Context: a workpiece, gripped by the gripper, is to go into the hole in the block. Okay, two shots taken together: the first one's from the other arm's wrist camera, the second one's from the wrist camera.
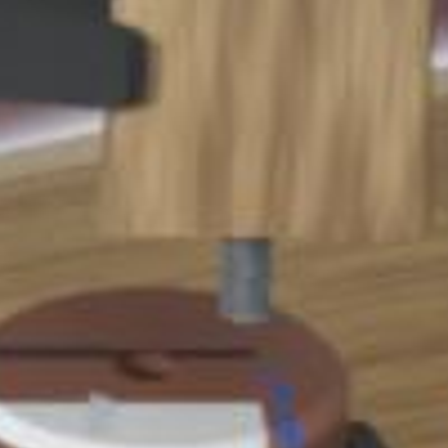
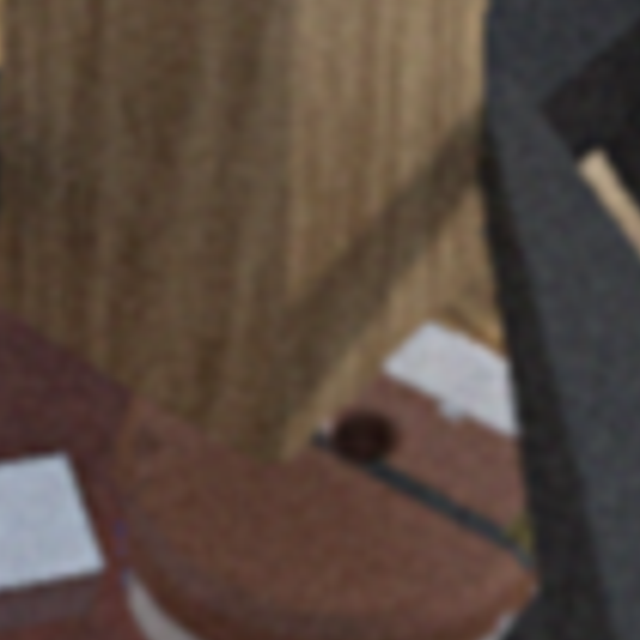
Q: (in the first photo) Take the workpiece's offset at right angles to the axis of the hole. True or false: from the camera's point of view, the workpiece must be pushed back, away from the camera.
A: False

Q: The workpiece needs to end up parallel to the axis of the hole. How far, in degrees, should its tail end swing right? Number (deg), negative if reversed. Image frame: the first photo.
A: 0

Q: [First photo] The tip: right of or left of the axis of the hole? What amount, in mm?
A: 10.3 mm right

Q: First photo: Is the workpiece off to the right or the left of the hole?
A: It's off to the right.

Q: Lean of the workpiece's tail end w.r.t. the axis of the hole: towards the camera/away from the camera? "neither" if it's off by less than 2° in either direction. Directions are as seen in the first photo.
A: neither
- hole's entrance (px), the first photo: [148, 364]
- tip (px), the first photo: [244, 311]
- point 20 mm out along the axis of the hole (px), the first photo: [151, 185]
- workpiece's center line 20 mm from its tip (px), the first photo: [253, 137]
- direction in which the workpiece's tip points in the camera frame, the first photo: [-0.01, 0.92, 0.39]
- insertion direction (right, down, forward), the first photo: [-0.01, 0.92, 0.39]
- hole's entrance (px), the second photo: [362, 435]
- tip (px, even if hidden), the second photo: [236, 393]
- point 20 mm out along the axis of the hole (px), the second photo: [378, 283]
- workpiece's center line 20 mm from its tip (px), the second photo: [240, 234]
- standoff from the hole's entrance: 3.6 mm
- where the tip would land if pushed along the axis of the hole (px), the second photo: [236, 418]
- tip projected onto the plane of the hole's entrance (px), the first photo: [243, 341]

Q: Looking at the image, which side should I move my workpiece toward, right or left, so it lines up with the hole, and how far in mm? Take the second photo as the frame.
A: Right, 12.2 mm

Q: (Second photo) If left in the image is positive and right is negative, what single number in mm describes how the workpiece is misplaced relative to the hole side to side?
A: +12.2 mm
